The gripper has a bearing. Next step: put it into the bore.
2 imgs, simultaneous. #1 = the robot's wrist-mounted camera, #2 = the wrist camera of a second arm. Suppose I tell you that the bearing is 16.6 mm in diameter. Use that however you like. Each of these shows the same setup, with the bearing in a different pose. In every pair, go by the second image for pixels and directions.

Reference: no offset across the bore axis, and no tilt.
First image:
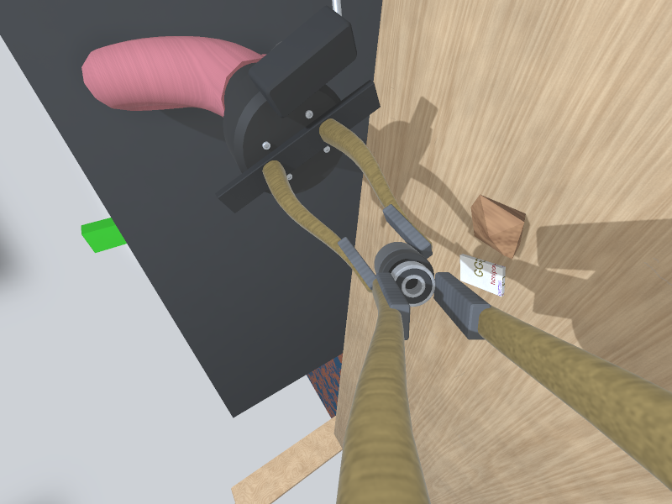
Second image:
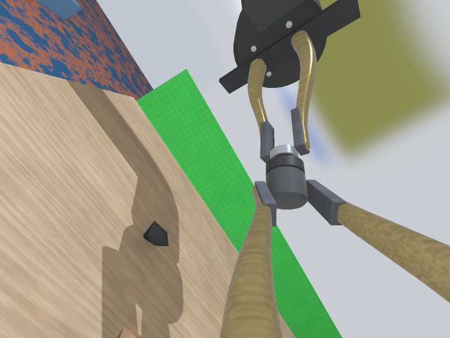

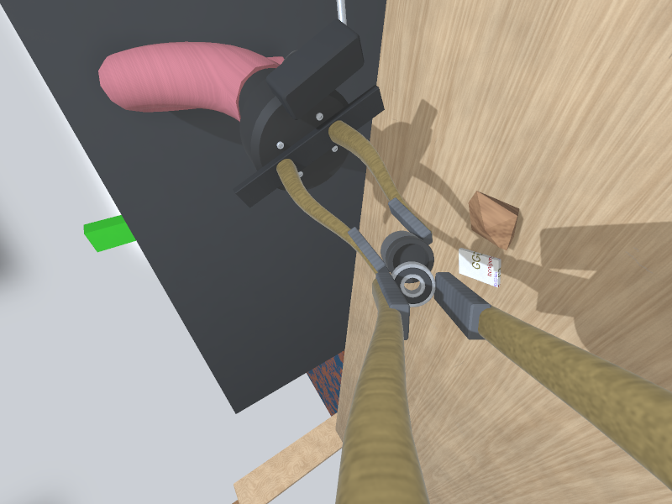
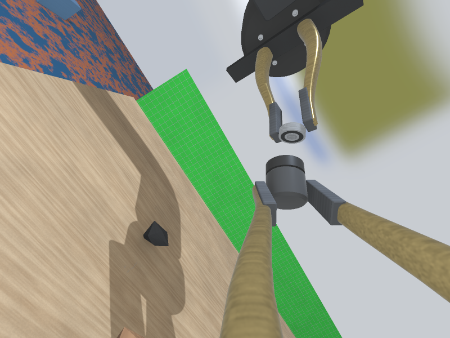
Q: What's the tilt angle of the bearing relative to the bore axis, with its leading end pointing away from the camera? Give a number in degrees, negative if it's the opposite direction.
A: +8
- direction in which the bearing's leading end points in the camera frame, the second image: [-0.19, 0.91, -0.37]

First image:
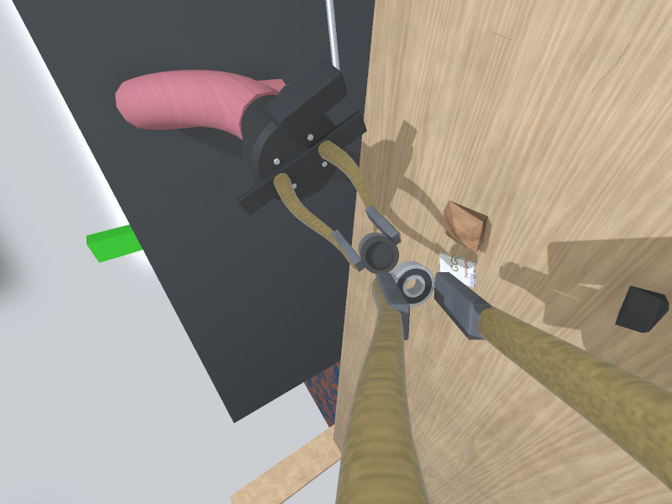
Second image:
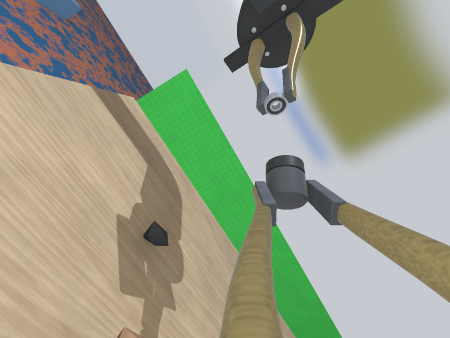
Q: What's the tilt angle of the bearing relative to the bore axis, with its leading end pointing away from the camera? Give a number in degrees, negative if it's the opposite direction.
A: -7
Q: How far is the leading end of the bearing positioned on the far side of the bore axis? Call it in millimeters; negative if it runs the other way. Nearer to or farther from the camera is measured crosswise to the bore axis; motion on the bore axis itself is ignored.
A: +0.7
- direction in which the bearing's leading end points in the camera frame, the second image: [-0.01, 0.76, -0.65]

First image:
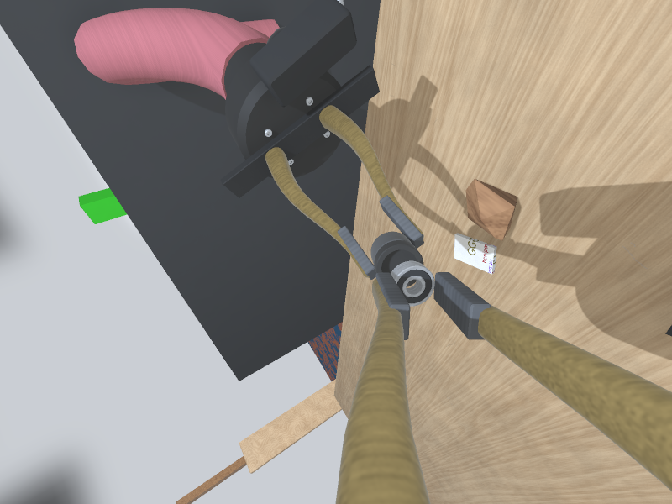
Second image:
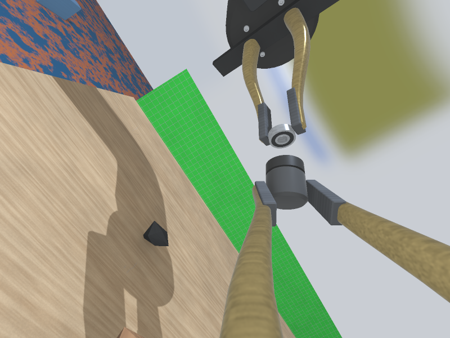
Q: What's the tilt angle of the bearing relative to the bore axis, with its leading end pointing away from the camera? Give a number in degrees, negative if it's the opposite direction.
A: -3
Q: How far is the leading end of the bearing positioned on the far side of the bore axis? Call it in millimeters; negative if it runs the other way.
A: -1.8
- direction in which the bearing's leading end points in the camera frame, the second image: [0.00, 0.81, -0.59]
